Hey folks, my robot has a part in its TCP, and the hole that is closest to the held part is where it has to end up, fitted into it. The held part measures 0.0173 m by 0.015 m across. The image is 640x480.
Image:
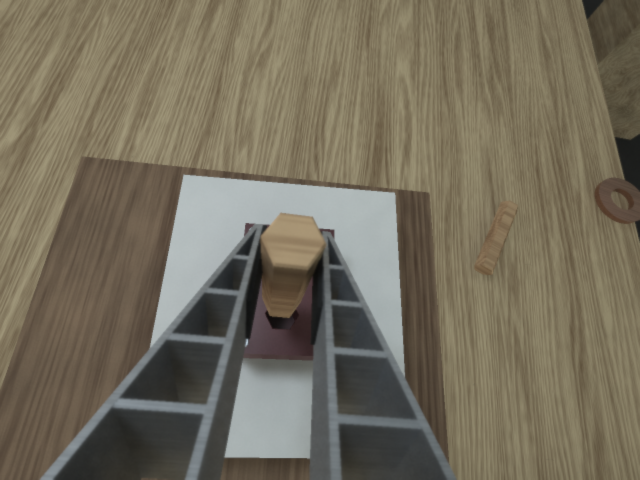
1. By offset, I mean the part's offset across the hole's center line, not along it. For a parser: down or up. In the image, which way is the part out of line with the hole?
up

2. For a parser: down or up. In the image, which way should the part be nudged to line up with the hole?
down

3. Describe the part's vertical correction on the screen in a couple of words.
Move it down

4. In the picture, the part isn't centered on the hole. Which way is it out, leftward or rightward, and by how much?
Leftward, 1 mm

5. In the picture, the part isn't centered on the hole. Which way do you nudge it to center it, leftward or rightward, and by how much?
Rightward, 1 mm

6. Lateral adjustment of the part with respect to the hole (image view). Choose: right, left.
Right
